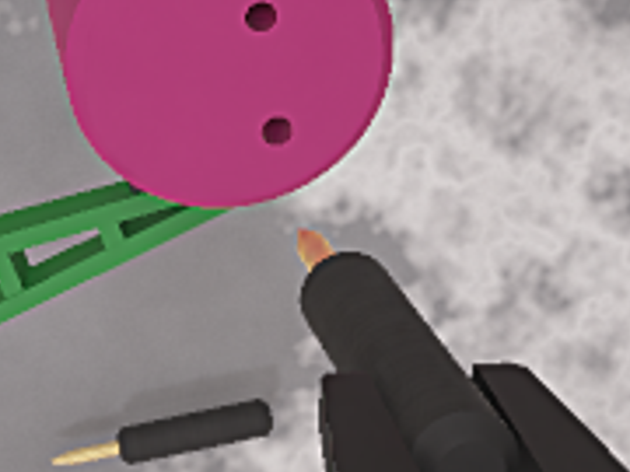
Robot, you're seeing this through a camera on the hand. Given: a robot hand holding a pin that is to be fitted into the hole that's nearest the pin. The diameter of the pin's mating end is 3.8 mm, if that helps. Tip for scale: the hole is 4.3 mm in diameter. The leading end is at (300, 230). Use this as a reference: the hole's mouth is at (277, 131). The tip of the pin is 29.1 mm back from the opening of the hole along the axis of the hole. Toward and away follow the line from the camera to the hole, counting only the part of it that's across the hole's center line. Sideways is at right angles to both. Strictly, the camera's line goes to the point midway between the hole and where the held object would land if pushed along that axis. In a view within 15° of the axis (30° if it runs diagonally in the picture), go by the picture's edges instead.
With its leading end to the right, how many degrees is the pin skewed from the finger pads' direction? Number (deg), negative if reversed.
-1
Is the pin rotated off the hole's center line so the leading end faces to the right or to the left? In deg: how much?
left, 4°
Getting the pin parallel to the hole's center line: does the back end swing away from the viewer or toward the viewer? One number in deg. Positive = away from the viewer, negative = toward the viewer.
7
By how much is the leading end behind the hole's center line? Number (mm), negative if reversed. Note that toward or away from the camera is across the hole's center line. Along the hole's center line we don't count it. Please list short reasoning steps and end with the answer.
Leading end at (300, 230), hole at (277, 131)
Gap along the axis ≈ 29.1 mm
Pushed straight in, it lands at (254, 128)
Its miss has a component of 11.6 px toward the viewer
Scale that way ≈ 6.57 px/mm
Offset = 11.6 / 6.57 = 1.8 mm
Final answer: -1.8
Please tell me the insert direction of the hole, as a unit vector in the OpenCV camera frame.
[-0.09, -0.31, 0.94]
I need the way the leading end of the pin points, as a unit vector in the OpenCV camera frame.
[-0.11, -0.18, 0.98]
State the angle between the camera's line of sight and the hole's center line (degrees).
28°
